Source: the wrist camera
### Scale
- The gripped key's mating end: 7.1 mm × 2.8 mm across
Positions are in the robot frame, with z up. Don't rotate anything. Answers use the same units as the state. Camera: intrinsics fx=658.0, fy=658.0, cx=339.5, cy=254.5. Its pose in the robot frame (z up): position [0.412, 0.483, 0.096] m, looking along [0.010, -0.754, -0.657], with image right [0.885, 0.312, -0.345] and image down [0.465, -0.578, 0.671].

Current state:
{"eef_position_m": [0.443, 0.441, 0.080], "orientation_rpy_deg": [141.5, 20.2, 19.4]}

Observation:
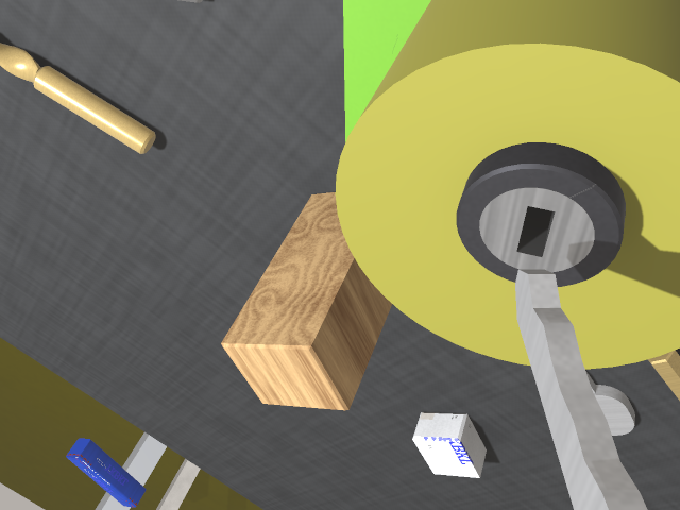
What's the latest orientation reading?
[141.5, 20.2, 19.4]
